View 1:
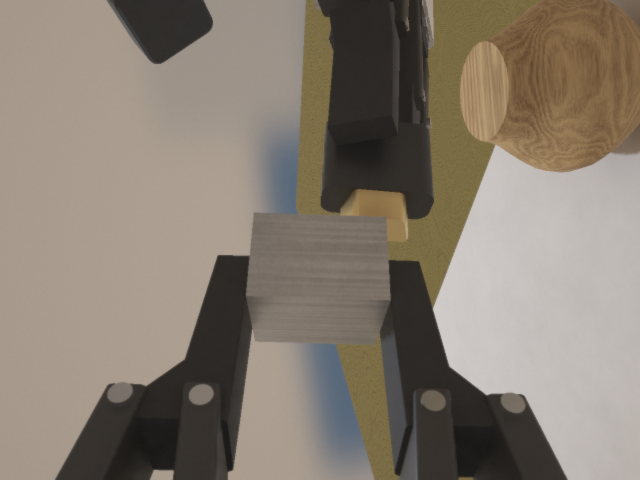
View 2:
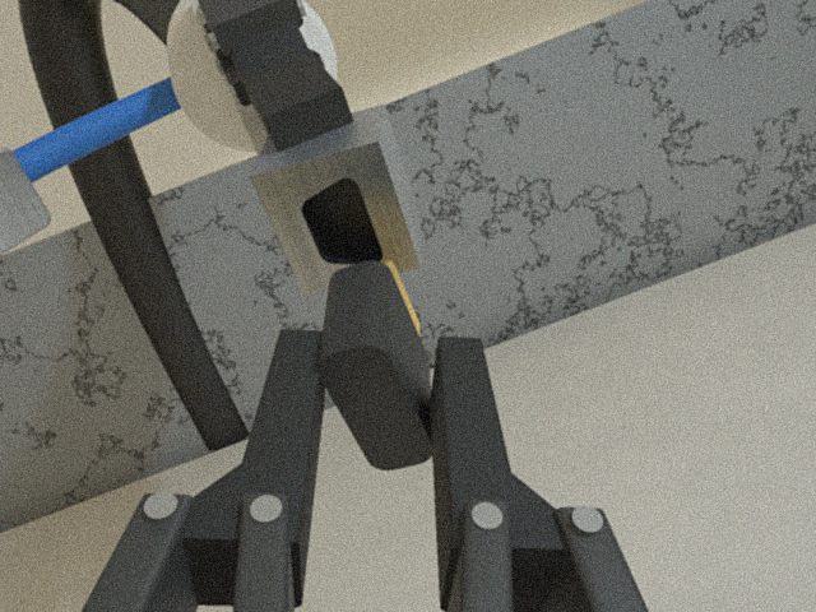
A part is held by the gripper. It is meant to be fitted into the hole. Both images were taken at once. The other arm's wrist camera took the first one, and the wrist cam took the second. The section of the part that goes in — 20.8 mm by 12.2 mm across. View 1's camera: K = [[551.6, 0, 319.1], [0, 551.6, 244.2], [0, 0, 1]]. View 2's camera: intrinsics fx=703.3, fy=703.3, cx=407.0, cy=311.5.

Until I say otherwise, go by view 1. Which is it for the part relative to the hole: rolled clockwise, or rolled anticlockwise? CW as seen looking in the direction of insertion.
Anticlockwise

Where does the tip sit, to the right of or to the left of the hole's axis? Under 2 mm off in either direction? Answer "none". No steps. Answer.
Right

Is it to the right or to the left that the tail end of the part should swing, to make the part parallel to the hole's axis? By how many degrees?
2° left

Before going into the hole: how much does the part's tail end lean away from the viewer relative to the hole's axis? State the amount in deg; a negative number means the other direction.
1

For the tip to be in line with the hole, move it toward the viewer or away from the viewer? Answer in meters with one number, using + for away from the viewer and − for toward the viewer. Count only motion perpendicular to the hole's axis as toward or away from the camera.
-0.0069

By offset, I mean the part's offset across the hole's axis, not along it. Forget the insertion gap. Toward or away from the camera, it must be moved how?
Toward the camera
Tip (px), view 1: [376, 229]
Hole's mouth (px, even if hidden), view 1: [322, 245]
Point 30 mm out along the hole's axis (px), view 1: [323, 159]
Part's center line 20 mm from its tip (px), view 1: [376, 175]
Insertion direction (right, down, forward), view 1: [-0.02, 0.87, -0.50]
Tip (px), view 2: [382, 299]
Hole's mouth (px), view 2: [340, 227]
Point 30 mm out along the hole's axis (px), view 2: [325, 302]
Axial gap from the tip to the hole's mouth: 0.0092 m
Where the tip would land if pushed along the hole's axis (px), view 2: [384, 277]
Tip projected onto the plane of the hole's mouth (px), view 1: [377, 256]
